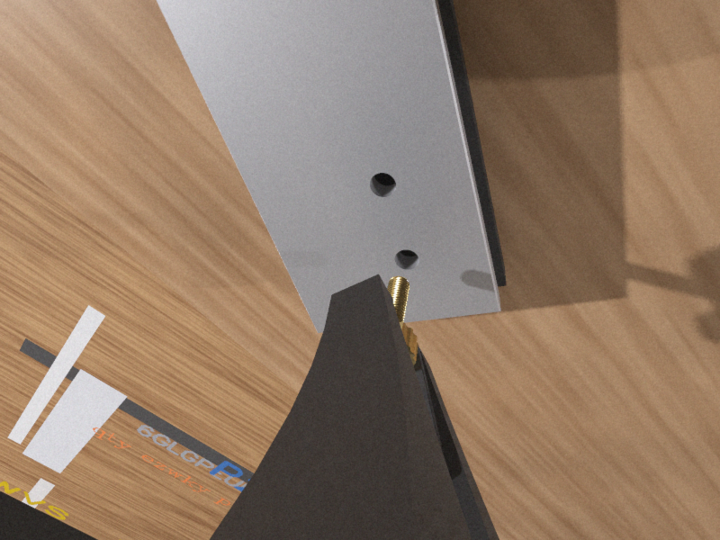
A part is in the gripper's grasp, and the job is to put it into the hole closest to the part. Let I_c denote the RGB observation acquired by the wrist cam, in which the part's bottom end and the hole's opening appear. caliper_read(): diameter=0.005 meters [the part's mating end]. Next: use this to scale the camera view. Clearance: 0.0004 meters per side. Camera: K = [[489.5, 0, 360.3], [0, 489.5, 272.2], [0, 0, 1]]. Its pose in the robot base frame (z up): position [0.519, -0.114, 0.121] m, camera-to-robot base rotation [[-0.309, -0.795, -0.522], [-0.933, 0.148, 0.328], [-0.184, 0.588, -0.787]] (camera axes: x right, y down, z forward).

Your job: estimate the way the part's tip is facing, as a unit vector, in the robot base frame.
[0.00, 0.00, -1.00]
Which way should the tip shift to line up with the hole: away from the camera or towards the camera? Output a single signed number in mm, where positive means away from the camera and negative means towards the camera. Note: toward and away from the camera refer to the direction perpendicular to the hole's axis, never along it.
-0.4
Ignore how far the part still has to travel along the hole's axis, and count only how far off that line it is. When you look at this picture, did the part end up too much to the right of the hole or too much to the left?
left
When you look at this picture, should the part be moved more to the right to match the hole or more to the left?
right
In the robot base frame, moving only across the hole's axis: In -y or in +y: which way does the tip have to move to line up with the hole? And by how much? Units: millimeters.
-y, 0.8 mm
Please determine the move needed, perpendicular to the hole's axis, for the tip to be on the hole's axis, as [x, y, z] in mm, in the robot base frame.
[0.1, -0.8, 0.0]
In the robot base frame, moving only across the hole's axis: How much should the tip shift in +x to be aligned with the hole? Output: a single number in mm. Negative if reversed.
0.1
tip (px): (399, 284)
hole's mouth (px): (406, 259)
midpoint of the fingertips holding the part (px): (382, 328)
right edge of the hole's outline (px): (418, 262)
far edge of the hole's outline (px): (404, 269)
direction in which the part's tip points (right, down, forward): [0.18, -0.59, 0.79]
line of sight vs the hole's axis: 35 degrees
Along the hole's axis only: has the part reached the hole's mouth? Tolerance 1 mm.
no
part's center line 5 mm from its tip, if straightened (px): (396, 297)
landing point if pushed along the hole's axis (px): (403, 260)
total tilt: 0 degrees
